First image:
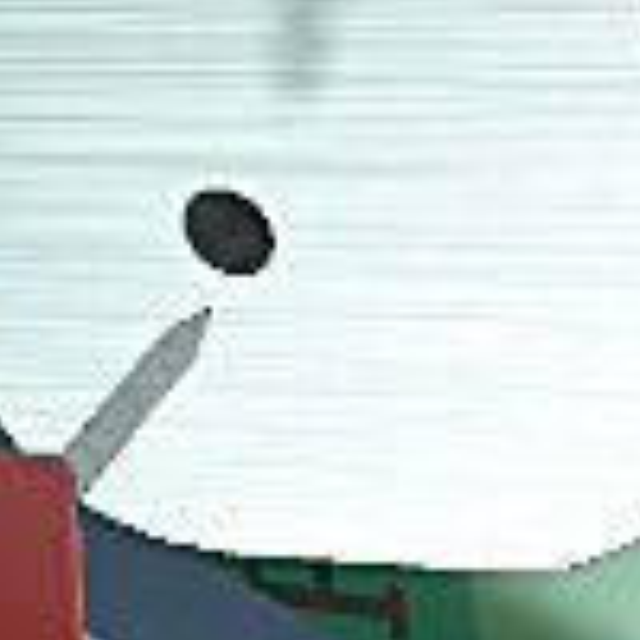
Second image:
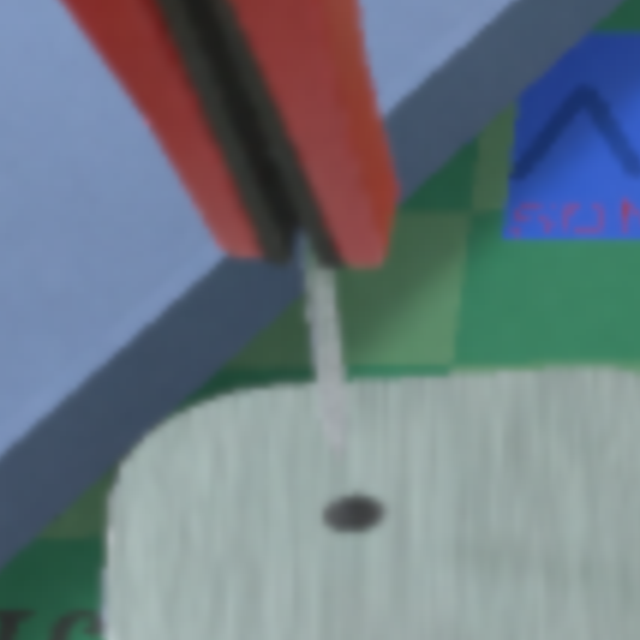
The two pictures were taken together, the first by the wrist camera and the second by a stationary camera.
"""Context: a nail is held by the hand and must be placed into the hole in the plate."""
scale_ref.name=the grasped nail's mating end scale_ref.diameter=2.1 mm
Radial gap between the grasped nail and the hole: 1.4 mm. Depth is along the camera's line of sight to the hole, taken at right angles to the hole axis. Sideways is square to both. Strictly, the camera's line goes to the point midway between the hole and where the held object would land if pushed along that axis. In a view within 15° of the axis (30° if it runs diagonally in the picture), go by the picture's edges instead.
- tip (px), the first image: (209, 310)
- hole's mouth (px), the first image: (228, 232)
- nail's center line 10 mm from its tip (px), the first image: (114, 424)
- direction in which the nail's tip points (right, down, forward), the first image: [0.44, -0.51, 0.74]
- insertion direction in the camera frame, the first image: [0.44, -0.51, 0.74]
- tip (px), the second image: (340, 461)
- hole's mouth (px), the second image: (354, 513)
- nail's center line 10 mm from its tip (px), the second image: (327, 352)
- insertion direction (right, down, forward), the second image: [0.04, 0.71, 0.71]
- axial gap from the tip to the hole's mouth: 6.5 mm
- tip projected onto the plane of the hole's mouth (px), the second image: (348, 529)
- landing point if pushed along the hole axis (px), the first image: (267, 241)
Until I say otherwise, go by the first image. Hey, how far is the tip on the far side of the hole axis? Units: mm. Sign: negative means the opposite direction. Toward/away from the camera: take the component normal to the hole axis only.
-1.1
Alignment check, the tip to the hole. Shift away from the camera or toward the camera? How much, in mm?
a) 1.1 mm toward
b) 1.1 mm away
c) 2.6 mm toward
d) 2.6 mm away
b
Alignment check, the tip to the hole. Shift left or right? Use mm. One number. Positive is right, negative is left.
-1.7
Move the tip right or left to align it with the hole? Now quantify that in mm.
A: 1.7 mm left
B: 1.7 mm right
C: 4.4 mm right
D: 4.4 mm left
A
